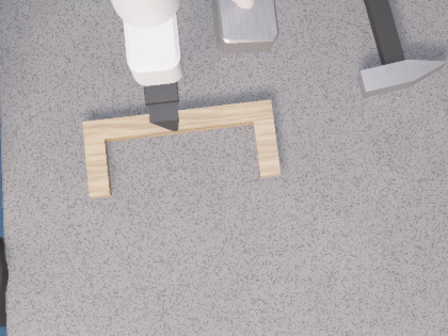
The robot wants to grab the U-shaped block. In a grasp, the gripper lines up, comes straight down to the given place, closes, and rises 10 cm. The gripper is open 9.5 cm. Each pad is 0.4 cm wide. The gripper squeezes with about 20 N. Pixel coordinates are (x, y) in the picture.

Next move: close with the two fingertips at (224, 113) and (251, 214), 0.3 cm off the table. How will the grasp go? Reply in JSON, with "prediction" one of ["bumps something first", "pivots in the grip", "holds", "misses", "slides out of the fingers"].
{"prediction": "bumps something first"}
